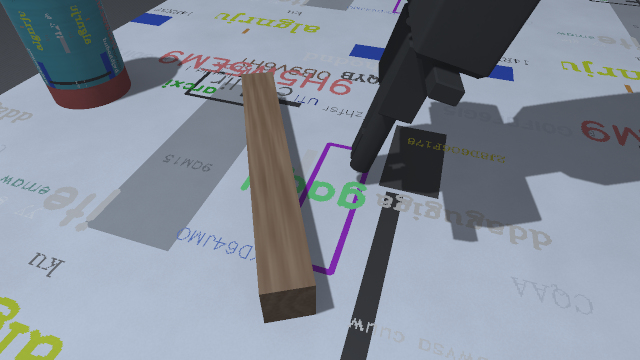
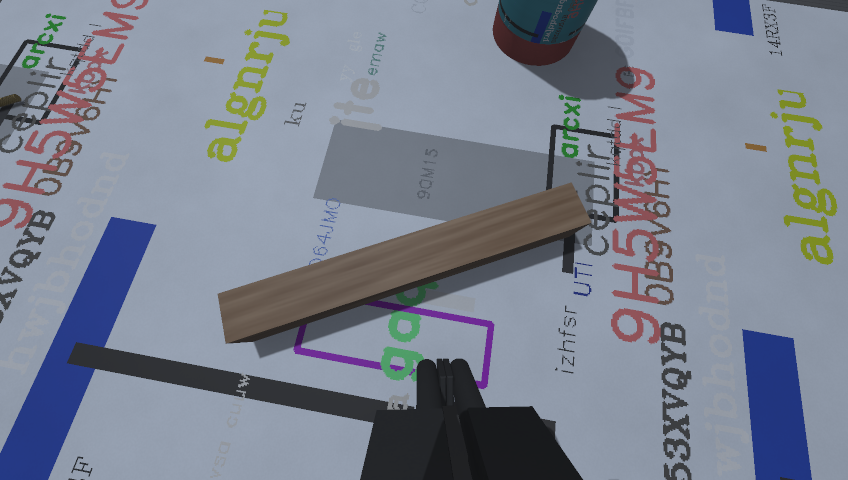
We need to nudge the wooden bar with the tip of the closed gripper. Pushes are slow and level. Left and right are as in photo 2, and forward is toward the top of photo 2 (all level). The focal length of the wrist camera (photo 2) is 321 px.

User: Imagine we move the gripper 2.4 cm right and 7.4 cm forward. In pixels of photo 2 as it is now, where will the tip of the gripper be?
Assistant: (489, 207)

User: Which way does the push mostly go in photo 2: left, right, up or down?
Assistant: up

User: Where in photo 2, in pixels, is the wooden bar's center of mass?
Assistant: (412, 262)

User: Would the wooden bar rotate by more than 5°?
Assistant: Yes
